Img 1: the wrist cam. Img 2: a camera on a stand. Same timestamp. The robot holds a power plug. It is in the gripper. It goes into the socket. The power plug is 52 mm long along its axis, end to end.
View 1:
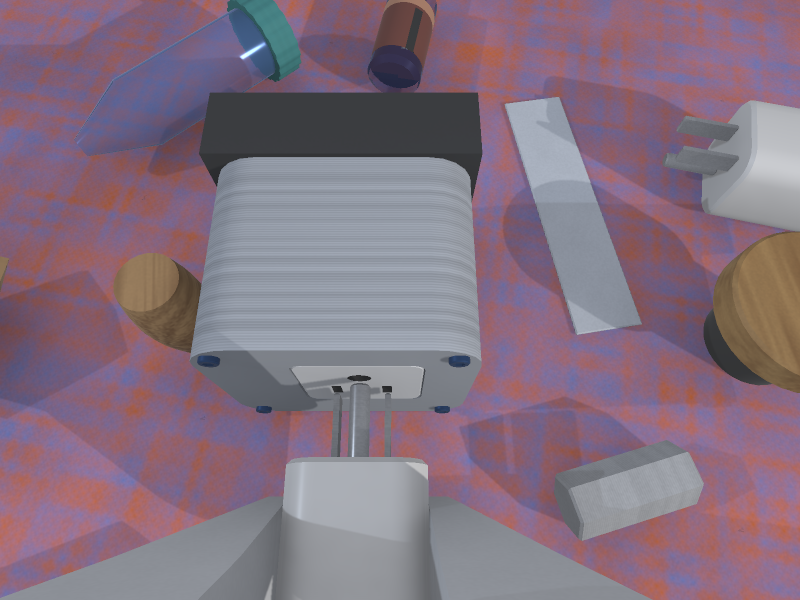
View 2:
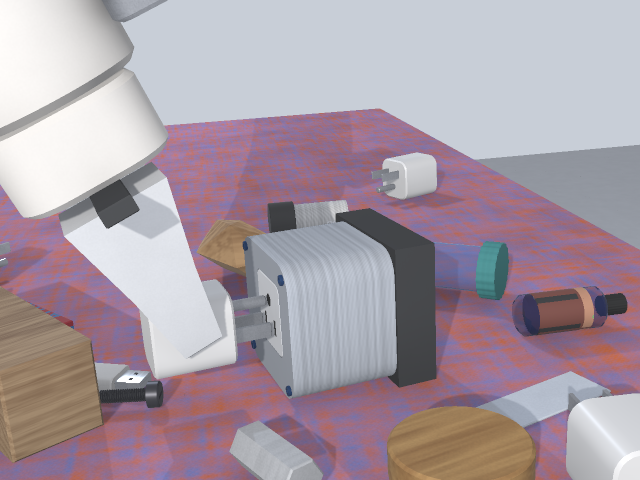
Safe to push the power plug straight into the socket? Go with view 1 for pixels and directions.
Yes. It's lined up and straight, so slide it straight in.

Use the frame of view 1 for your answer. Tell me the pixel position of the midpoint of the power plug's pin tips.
[361, 390]

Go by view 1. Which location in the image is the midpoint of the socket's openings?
[361, 384]

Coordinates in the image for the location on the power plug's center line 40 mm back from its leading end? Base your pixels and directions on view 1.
[356, 573]

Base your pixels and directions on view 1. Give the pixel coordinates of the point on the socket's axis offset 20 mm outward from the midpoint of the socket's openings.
[358, 468]

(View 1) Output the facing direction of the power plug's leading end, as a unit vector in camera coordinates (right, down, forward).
[0.00, -0.92, 0.39]

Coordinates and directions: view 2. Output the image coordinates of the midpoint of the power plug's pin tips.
[266, 312]

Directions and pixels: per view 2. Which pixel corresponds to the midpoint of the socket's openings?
[269, 312]

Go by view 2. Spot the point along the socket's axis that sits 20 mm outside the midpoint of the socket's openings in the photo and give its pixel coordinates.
[225, 320]

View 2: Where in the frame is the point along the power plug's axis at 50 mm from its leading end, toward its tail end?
[150, 334]

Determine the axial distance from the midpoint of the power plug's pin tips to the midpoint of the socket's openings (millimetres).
1.7 mm

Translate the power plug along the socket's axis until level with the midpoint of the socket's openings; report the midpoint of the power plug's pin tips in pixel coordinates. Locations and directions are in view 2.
[269, 312]

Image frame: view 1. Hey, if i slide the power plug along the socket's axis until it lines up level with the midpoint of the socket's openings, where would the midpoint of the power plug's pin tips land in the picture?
[362, 384]
